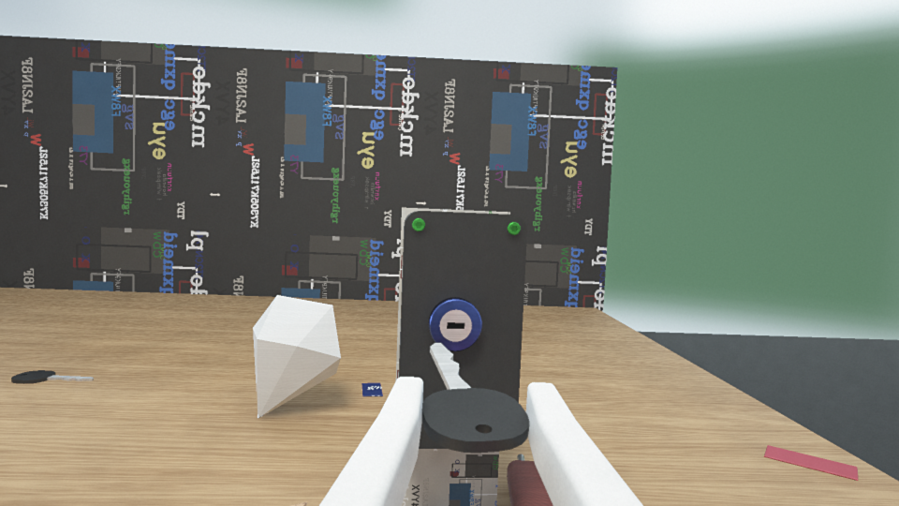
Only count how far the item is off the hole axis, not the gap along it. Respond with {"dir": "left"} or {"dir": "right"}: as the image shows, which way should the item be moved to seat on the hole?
{"dir": "right"}

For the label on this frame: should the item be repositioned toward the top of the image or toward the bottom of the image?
Top

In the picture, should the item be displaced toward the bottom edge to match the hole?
No

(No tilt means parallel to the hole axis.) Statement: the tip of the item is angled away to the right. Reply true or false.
false

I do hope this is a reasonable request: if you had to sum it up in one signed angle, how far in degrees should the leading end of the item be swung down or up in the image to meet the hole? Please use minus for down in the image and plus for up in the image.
-9°

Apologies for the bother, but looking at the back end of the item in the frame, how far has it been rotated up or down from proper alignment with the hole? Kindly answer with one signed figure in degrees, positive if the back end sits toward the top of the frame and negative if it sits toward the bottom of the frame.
-9°
